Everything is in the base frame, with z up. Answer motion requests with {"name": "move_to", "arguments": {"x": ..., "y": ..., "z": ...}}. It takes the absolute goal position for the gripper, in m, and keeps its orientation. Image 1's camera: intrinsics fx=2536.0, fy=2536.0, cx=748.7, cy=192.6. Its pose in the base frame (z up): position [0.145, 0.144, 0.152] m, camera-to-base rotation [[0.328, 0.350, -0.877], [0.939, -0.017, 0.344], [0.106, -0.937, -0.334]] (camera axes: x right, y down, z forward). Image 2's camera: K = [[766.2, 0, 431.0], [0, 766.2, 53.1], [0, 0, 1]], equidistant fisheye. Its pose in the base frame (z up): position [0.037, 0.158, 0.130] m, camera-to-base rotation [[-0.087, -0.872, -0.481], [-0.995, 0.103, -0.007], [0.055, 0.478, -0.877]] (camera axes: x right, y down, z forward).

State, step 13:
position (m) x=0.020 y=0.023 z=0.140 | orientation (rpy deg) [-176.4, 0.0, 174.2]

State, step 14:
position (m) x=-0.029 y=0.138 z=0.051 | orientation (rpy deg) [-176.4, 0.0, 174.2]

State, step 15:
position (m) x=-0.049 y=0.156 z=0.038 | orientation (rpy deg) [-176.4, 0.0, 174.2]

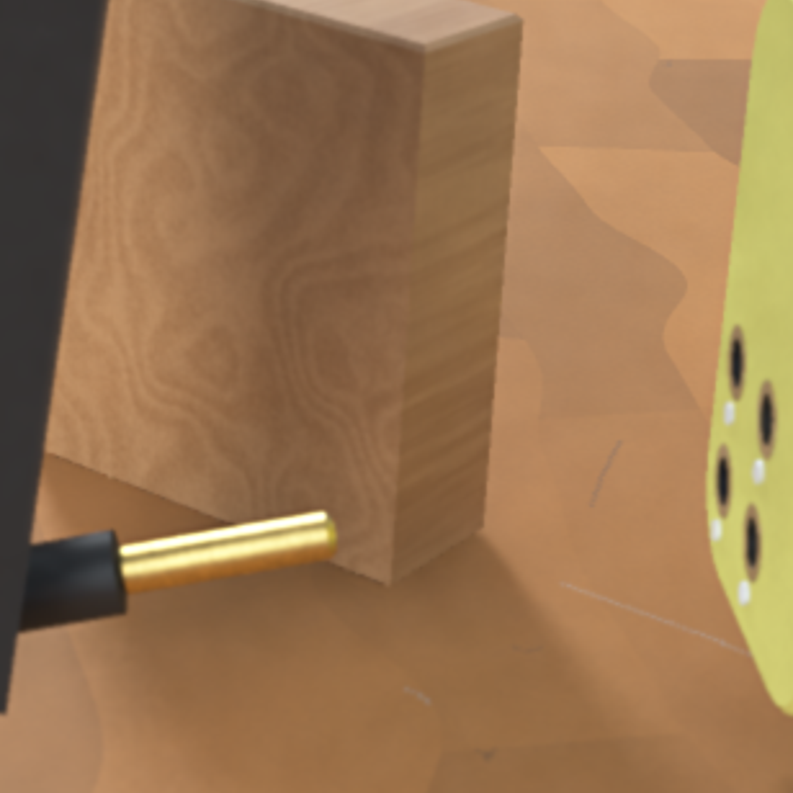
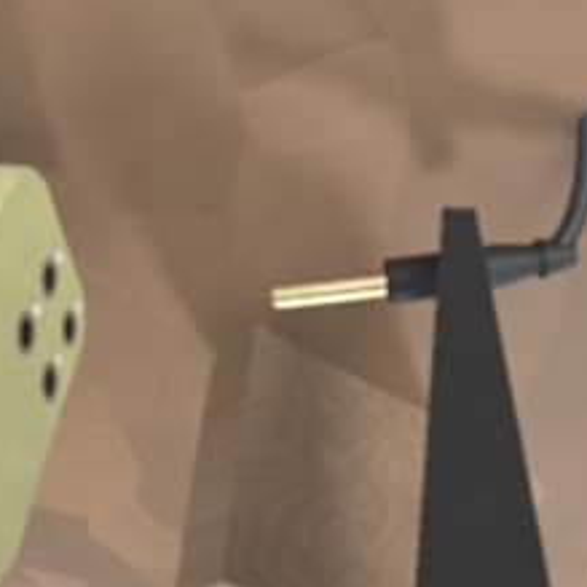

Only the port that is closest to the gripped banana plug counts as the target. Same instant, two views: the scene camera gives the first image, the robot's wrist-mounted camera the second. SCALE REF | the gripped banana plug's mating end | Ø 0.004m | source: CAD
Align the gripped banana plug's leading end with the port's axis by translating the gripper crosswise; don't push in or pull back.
{"name": "move_to", "arguments": {"x": -0.049, "y": 0.156, "z": 0.037}}
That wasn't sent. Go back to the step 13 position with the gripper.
{"name": "move_to", "arguments": {"x": 0.020, "y": 0.023, "z": 0.140}}
